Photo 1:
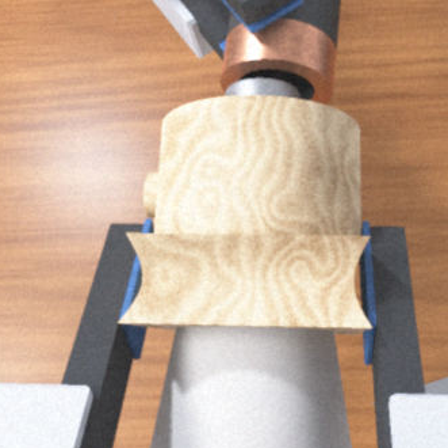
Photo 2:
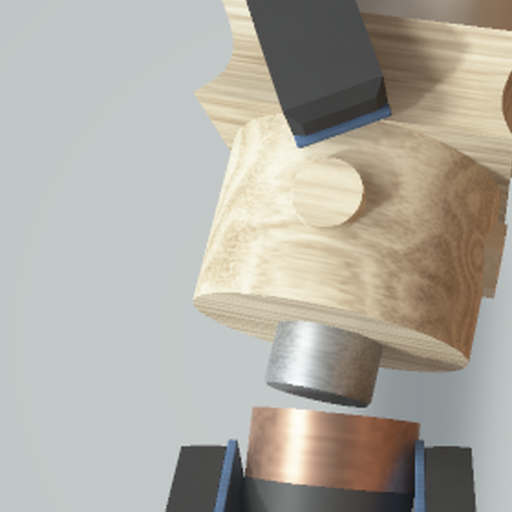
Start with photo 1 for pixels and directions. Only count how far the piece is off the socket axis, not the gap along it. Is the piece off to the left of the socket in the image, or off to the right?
It's off to the left.

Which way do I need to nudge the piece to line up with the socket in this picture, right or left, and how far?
Right, 3.1 mm

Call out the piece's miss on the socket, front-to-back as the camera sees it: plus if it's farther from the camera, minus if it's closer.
-2.6 mm

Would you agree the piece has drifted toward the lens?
Yes

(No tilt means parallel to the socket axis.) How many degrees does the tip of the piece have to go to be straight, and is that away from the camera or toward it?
5.6°, away from the camera

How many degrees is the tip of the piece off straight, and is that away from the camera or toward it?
5.6°, toward the camera

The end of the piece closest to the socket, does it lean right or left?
It leans left.

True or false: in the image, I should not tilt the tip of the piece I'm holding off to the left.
True
